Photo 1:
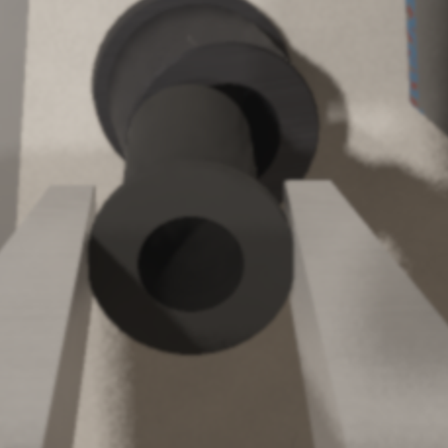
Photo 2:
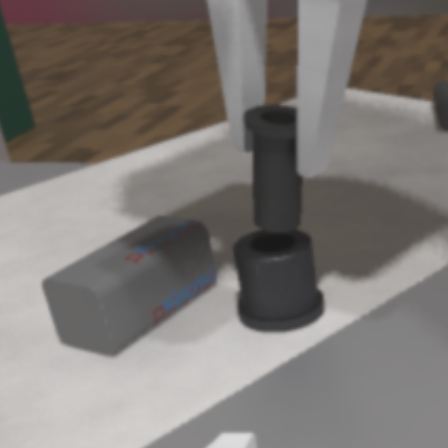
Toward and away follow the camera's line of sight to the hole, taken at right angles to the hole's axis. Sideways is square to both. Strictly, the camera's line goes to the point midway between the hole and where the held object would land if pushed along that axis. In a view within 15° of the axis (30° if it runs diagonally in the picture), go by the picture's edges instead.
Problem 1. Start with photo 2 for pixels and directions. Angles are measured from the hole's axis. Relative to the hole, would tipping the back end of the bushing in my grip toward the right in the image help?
No

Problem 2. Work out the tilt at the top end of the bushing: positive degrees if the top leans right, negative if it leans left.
+7.9°

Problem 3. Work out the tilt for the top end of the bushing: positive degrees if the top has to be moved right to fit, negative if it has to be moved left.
-7.9°

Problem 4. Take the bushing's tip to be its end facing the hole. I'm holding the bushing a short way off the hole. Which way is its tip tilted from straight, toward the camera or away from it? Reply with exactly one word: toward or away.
away

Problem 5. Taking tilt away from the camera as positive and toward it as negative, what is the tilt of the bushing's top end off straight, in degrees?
-6.5°

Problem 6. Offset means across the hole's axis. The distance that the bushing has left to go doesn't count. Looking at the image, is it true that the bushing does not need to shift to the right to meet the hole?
Yes

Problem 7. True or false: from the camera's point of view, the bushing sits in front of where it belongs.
True

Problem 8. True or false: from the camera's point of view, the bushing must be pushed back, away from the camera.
True

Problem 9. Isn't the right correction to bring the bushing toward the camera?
No
